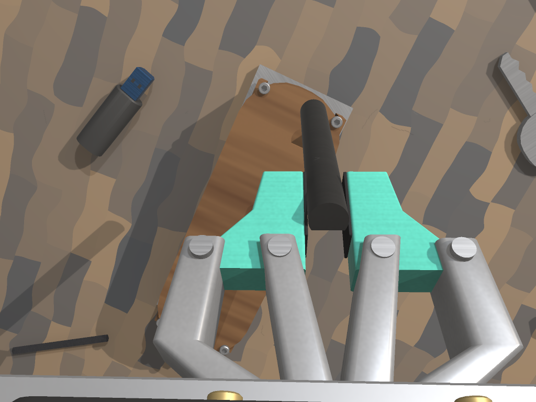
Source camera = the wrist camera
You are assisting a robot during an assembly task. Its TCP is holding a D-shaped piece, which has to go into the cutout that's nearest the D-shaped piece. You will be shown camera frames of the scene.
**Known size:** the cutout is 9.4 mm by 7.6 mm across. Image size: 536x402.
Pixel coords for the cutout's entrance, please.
[303, 140]
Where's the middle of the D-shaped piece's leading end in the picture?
[313, 111]
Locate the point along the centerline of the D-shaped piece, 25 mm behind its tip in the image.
[317, 143]
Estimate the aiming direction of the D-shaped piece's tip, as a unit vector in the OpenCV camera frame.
[0.03, -0.50, 0.86]
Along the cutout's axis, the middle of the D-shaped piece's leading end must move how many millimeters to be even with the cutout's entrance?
Hard to tell when looking along the axis: about 24 to 44 mm. A look from the side would settle it.
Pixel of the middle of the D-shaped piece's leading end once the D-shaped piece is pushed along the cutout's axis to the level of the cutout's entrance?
[310, 104]
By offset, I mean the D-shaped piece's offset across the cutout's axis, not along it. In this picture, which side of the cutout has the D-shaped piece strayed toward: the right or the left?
It has strayed toward the right.
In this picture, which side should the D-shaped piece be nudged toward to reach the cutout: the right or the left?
It should be nudged toward the left.
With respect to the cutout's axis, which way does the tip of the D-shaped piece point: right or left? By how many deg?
1 degree left
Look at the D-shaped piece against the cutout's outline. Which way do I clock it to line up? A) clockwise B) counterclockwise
A
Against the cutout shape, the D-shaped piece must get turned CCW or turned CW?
CW
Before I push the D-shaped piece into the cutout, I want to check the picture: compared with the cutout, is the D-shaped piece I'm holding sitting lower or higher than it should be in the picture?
higher
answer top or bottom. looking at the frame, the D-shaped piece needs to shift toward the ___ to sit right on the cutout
bottom
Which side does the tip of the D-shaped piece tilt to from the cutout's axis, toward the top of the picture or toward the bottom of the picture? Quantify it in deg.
14 degrees up
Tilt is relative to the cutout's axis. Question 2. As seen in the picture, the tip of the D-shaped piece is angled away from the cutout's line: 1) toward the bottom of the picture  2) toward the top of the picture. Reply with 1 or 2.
2
